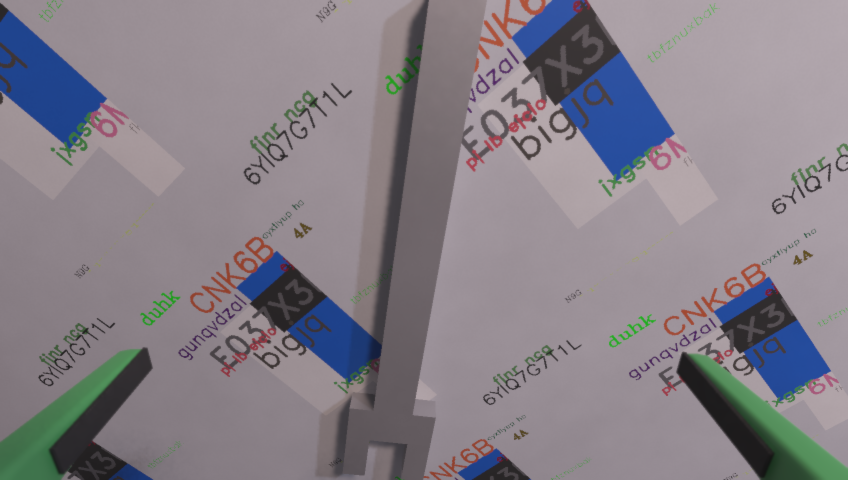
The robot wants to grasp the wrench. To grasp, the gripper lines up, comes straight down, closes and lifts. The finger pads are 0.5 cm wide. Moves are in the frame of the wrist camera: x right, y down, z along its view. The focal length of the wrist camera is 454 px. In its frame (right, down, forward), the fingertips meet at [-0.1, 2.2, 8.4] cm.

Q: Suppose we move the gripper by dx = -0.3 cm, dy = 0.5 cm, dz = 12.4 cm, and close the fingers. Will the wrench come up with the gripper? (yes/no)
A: yes

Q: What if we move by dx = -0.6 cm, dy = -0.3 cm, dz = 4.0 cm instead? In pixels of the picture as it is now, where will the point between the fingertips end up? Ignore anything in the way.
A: [397, 311]

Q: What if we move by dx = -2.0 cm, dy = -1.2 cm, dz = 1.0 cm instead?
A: [322, 288]

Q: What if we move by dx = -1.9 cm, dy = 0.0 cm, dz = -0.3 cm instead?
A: [312, 363]
